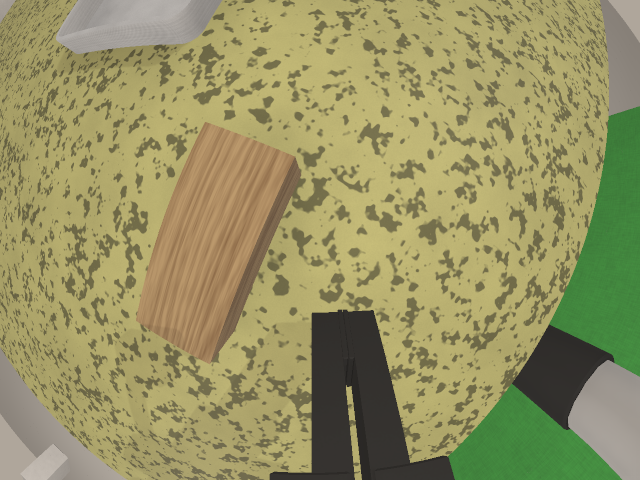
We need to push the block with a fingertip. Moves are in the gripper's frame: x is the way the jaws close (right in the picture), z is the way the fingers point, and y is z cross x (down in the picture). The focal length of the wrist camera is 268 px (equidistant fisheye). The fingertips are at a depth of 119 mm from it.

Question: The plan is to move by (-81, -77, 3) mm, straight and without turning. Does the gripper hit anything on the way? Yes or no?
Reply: Yes

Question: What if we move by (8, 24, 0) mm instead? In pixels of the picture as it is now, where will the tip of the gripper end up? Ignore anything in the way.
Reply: (355, 357)

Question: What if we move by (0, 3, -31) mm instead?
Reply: (347, 384)

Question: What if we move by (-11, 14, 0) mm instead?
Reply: (318, 345)

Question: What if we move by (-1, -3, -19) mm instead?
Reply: (342, 353)

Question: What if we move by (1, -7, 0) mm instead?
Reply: (344, 313)
